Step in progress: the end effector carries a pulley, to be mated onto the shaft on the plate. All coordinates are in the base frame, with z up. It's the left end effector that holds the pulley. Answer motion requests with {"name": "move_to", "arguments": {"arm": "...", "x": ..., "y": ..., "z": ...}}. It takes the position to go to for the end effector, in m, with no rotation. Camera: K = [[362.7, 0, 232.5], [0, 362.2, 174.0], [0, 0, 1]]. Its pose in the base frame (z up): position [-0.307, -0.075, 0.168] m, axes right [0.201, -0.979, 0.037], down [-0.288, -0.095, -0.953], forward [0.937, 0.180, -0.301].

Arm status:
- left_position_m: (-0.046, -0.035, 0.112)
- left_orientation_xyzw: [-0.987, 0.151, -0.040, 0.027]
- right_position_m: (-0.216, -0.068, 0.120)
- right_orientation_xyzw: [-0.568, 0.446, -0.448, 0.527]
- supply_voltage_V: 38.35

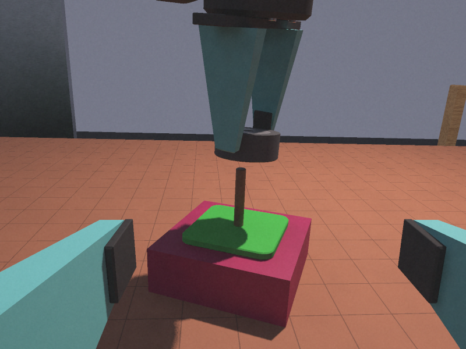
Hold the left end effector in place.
{"name": "move_to", "arguments": {"arm": "left", "x": -0.046, "y": -0.035, "z": 0.112}}
